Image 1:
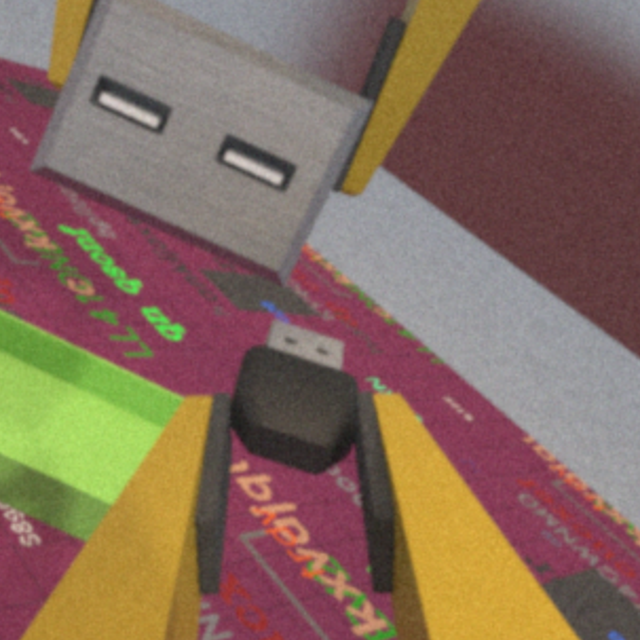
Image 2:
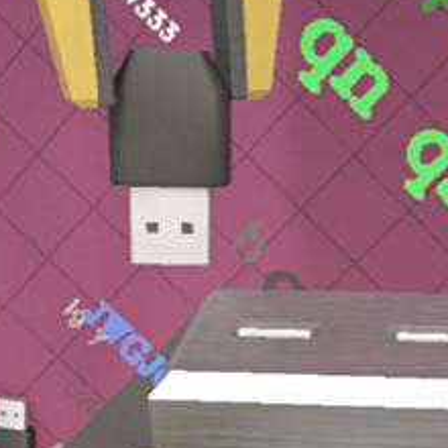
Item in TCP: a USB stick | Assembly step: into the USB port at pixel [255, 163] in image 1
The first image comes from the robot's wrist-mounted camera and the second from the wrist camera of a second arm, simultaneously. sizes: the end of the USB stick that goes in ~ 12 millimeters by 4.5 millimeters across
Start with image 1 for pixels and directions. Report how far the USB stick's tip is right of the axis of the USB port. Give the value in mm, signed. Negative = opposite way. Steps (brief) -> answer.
Tip at (304, 341), USB port at (255, 163)
Gap along the axis ≈ 0.7 mm
Pushed straight in, it lands at (304, 340)
Its miss has a component of 49.5 px right
Scale that way ≈ 6.23 px/mm
Offset = 49.5 / 6.23 = 7.9 mm
=> 7.9
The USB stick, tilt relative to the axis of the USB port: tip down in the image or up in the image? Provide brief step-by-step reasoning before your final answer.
Tip at (304, 341)
30 mm back along its center line: (288, 442)
If it were straight, that would be at (312, 404)
The difference has a component of 40.0 px down in the image
At about 6.99 px/mm, that's 40.0 / 6.99 = 5.7 mm
Its tail end leans asin(5.7 / 30) = 11° that way, so its tip points up in the image
=> up
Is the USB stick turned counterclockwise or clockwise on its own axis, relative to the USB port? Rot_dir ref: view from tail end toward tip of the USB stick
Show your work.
Across its tip, its midline runs from (269, 330) to (339, 353)
Matched to the USB port, that would run from (271, 326) to (337, 356)
So it's rolled about 7° counterclockwise
=> counterclockwise
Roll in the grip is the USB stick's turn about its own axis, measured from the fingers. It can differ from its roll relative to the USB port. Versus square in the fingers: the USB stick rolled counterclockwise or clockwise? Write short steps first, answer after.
Across its tip, its midline runs from (269, 330) to (339, 353)
Square in the fingers, that would run from (268, 340) to (341, 342)
So it's rolled about 19° clockwise
=> clockwise
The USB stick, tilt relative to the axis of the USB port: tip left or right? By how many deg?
right, 6°
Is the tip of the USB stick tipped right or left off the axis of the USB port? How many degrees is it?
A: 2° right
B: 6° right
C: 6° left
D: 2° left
B
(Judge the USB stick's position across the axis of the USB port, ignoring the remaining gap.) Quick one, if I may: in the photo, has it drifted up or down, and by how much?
Down, 28.9 mm
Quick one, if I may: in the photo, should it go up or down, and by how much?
Up, 28.9 mm
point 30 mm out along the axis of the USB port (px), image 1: (252, 188)
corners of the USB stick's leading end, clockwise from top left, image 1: (273, 318), (344, 341), (334, 364), (265, 341)
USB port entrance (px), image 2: (272, 329)
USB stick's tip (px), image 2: (172, 263)
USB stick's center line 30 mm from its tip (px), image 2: (169, 64)
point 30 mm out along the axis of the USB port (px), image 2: (263, 102)
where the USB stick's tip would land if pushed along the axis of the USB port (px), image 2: (172, 267)
